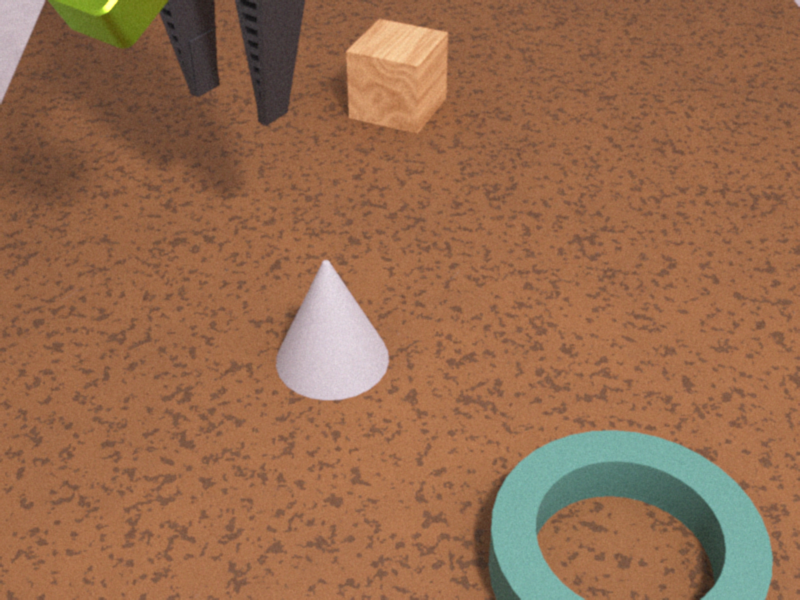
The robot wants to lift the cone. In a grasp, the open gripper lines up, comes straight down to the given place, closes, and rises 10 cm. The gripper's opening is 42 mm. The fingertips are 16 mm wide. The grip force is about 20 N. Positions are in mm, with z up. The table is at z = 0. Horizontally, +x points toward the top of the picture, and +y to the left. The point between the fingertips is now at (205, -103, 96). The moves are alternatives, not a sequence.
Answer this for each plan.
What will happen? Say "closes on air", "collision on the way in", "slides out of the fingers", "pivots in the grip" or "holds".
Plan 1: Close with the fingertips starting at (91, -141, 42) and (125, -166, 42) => holds
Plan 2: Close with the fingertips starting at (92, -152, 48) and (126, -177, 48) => slides out of the fingers
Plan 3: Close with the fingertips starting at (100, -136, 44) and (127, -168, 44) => holds
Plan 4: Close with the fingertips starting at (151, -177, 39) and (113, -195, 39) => closes on air
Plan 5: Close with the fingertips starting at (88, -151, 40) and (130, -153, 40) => holds
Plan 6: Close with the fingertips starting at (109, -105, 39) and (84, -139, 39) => closes on air
